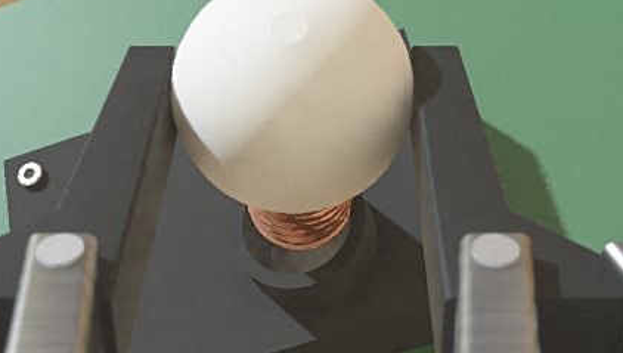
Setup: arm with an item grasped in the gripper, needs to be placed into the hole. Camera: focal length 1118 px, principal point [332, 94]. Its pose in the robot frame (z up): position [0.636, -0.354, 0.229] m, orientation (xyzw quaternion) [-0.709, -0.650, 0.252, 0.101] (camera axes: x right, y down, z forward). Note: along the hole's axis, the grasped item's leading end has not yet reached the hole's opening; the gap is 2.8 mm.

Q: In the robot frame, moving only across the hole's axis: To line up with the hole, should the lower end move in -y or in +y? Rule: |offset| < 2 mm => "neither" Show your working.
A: Move right ≈ -1.4 mm, along [0.03, 1.00, 0.00]
Move down in the image ≈ 1.7 mm, along [1.00, -0.03, 0.00]
y: -1.4 × 1.0 + 1.7 × -0.03 = -1.5 mm
Final answer: neither
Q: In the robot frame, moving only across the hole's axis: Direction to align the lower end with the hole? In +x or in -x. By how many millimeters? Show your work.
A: Move right ≈ -1.4 mm, along [0.03, 1.00, 0.00]
Move down in the image ≈ 1.7 mm, along [1.00, -0.03, 0.00]
x: -1.4 × 0.03 + 1.7 × 1.0 = 1.7 mm
Final answer: 1.7 mm +x
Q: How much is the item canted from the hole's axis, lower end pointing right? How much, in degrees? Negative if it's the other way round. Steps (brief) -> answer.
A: Lower end at [300, 203]
50 mm back along its center line: [289, 38]
If it were straight, that would be at [197, 44]
The difference has a component of 89.3 px right
At about 7.9 px/mm, that's 89.3 / 7.9 = 11.3 mm
Its tail end leans asin(11.3 / 50) = 13° that way, so its lower end points left
Final answer: -13
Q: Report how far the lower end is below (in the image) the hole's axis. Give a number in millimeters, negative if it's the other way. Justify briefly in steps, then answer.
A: Lower end at [300, 203], hole at [295, 220]
Gap along the axis ≈ 2.8 mm
Pushed straight in, it lands at [304, 209]
Its miss has a component of 9.8 px up in the image
Scale that way ≈ 5.7 px/mm
Offset = 9.8 / 5.7 = 1.7 mm
Final answer: -1.7
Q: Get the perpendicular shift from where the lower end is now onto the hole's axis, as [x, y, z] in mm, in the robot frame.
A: [1.7, -1.4, 0.0]
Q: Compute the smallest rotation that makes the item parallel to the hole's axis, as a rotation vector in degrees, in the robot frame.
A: [13, 0, 0]
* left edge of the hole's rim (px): [241, 225]
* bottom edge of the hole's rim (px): [294, 274]
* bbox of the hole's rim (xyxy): [242, 169, 350, 274]
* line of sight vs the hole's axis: 27°
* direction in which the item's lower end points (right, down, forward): [0.00, 0.49, 0.87]
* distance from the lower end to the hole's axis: 2.2 mm
